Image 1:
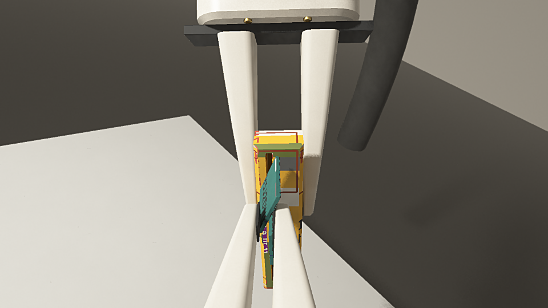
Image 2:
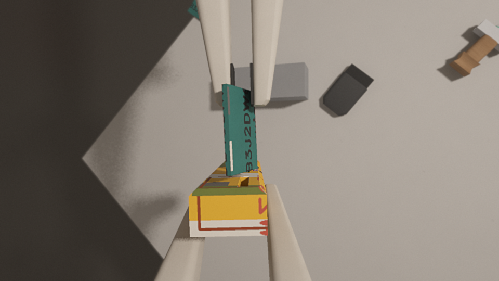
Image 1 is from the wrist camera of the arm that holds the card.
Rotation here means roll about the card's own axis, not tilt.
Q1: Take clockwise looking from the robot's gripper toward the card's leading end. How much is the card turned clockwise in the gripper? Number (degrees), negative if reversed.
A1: 23

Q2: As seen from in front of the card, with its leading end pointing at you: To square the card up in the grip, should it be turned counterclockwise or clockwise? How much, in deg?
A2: 23° clockwise

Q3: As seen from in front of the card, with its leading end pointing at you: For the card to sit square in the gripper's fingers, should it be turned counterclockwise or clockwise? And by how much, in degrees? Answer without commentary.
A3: 23° clockwise
